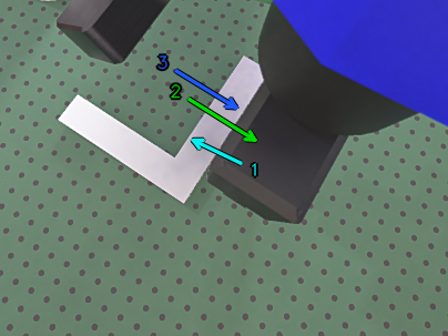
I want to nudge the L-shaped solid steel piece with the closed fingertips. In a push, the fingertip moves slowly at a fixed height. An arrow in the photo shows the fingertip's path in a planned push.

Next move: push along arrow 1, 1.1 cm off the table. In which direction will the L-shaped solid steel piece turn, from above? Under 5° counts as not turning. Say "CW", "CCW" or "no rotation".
no rotation

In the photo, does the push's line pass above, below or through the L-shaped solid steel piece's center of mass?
Through it

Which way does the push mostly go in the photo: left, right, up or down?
left

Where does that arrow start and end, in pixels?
From (240, 163) to (193, 140)
